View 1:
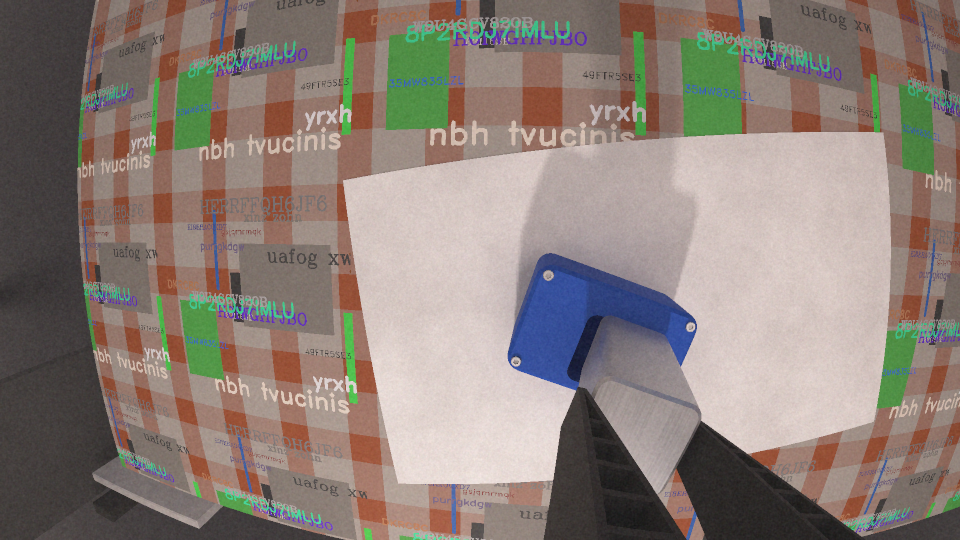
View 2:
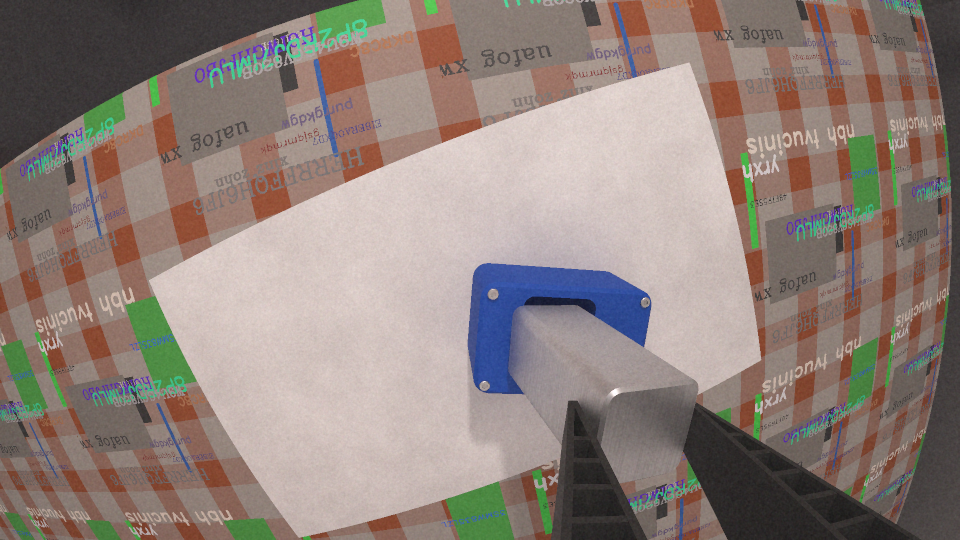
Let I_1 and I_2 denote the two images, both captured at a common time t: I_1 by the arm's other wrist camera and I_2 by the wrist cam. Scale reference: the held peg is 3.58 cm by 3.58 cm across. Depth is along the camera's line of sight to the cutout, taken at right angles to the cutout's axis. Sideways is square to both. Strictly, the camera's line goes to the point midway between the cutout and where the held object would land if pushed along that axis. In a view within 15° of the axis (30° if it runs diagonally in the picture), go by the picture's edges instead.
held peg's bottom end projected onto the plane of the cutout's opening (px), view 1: (623, 355)
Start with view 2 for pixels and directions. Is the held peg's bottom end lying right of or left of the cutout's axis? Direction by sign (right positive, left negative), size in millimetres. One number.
-6.4
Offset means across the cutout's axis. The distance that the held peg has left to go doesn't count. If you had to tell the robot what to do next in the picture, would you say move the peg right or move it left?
I'd say move it right.
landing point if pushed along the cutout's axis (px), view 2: (544, 338)
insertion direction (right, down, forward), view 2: [-0.08, -0.19, 0.98]
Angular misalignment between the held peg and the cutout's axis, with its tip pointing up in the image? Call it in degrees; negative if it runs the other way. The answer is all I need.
+0.4
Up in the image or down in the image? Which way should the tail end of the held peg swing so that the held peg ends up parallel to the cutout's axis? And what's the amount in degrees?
up, 0.4°
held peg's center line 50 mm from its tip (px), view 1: (628, 393)
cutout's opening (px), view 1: (610, 356)
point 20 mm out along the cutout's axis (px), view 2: (568, 348)
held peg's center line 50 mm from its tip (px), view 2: (591, 383)
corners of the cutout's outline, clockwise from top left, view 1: (590, 312), (656, 335), (627, 398), (563, 377)
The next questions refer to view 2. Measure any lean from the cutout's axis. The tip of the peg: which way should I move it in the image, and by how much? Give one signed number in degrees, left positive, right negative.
-8.1°
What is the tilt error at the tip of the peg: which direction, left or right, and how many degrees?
Left, 8.1°
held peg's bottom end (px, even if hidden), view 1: (624, 357)
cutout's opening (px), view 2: (557, 333)
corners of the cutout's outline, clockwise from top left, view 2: (524, 295), (597, 299), (586, 368), (516, 367)
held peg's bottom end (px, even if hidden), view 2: (545, 340)
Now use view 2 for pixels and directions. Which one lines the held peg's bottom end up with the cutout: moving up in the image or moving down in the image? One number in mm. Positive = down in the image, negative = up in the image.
-2.4
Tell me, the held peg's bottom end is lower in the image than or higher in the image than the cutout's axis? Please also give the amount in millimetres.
lower, 2.4 mm
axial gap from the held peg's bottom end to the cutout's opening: 2.5 mm
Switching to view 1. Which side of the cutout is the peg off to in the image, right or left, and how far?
Right, 6.4 mm
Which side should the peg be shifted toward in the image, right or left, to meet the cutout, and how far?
Left, 6.4 mm
